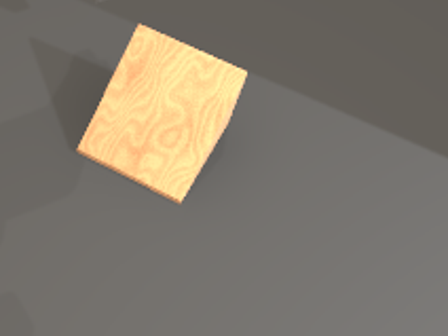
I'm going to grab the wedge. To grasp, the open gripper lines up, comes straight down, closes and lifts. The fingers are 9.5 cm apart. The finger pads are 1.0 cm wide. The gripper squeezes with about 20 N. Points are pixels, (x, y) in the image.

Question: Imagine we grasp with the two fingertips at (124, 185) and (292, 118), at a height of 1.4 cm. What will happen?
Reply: It slips out of the fingers as they lift.
